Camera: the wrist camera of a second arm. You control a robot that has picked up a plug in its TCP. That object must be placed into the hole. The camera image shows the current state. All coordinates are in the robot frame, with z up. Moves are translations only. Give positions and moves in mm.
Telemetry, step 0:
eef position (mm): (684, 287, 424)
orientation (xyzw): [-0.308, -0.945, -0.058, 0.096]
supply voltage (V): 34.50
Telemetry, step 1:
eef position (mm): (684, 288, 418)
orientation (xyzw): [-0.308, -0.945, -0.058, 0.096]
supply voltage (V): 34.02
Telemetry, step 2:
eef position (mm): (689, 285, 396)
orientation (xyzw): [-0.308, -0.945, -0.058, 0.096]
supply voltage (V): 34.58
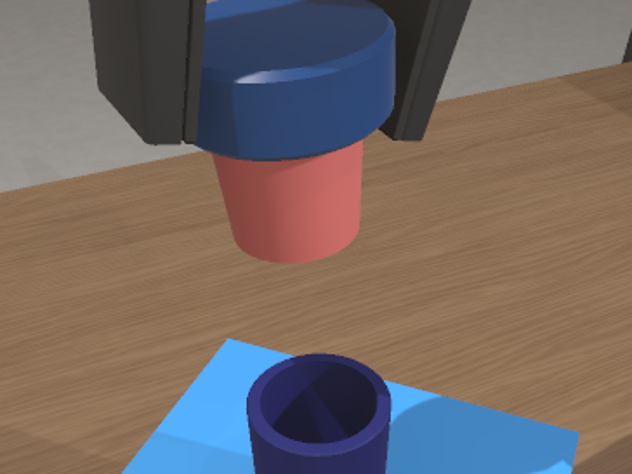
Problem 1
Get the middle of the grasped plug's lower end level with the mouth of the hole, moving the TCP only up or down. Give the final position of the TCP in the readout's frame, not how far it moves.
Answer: (689, 285, 360)
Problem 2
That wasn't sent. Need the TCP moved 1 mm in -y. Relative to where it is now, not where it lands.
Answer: (0, -1, 0)
